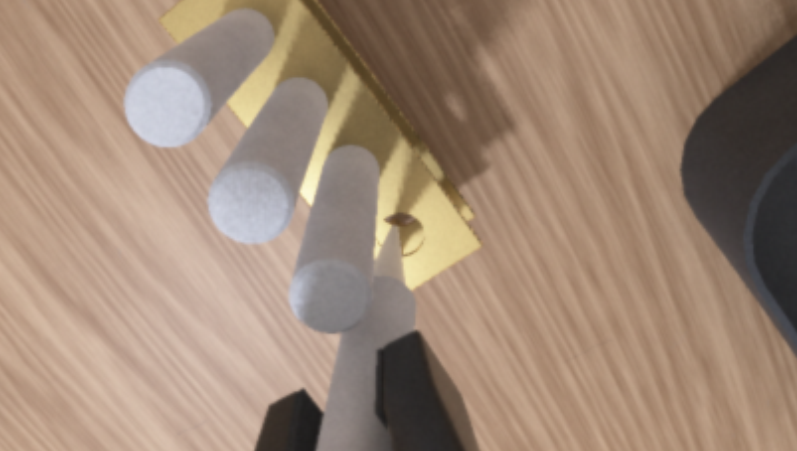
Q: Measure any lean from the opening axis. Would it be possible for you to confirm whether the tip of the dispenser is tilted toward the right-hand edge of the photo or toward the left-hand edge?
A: It is tilted toward the right-hand edge.

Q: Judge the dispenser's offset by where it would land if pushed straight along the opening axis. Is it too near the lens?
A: Yes

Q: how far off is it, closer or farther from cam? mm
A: closer, 2 mm

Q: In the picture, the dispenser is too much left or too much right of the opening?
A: Too much left

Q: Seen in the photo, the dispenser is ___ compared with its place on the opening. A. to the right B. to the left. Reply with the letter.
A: B

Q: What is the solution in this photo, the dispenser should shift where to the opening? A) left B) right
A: B

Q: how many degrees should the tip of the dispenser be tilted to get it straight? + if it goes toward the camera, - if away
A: -2°
